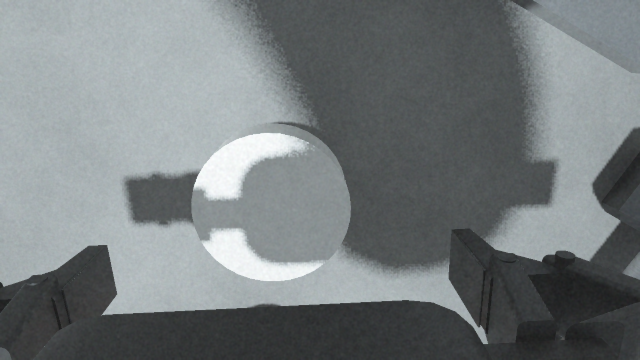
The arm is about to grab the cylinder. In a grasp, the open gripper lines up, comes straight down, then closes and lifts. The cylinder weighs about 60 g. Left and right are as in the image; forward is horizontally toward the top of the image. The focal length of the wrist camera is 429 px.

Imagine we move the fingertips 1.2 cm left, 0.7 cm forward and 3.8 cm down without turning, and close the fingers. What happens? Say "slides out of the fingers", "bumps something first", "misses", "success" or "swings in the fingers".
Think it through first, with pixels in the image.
Open fingertips: (119, 205) and (390, 194)
Their height above the table: 2.4 cm
Way in: clear.
Between the pads: nothing. They close 0.3 cm short of it.
Answer: misses

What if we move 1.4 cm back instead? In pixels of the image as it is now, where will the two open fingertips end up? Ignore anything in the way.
(118, 307) and (445, 292)

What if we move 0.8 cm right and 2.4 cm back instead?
(149, 334) and (467, 319)

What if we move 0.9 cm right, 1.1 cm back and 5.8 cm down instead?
(191, 226) and (425, 216)

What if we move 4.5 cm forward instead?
(88, 128) and (464, 113)
